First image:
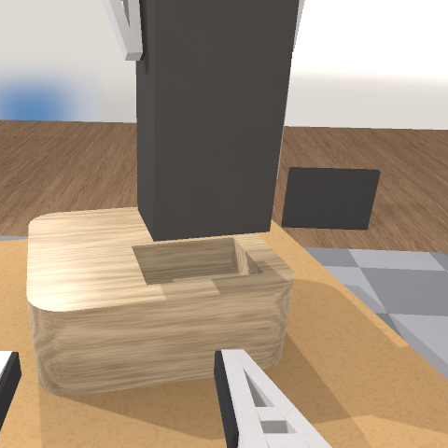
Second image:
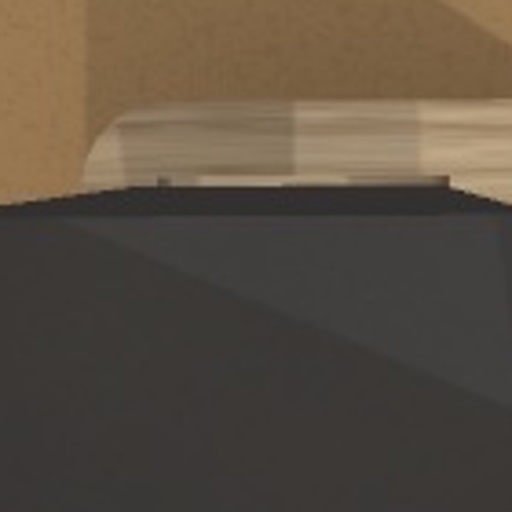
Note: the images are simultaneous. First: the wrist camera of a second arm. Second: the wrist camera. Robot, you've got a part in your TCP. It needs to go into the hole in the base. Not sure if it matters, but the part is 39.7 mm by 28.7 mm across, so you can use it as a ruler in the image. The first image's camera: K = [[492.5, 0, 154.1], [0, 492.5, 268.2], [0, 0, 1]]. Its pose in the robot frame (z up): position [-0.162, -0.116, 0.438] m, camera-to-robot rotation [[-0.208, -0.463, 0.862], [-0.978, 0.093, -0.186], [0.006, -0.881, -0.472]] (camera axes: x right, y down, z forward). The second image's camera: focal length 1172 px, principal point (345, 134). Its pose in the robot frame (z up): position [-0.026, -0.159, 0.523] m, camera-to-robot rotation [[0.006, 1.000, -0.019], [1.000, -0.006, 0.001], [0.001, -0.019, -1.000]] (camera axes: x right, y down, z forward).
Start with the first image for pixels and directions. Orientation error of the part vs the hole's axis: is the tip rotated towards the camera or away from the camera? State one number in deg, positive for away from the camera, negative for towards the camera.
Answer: 0.0
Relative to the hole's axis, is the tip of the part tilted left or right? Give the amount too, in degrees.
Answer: 0.0°
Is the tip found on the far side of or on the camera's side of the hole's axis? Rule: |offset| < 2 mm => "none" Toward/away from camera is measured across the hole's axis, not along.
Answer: none
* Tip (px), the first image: (200, 220)
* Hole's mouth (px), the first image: (194, 258)
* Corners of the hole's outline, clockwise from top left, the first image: (131, 246), (233, 237), (264, 273), (146, 285)
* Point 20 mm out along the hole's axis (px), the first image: (196, 207)
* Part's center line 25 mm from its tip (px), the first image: (204, 149)
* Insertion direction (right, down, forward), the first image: [-0.01, 0.88, 0.47]
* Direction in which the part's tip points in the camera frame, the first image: [-0.01, 0.88, 0.47]
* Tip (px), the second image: (288, 297)
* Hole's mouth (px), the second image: (304, 283)
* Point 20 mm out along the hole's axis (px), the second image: (298, 300)
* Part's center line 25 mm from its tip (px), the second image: (276, 325)
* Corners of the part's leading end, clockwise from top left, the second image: (133, 186), (441, 184), (443, 408), (134, 410)
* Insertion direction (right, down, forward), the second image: [0.00, 0.02, 1.00]
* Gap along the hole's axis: 0.015 m
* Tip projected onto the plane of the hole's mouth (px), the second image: (293, 284)
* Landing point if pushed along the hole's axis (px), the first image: (198, 258)
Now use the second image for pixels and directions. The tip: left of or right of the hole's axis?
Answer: Left
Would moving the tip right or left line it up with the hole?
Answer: Right
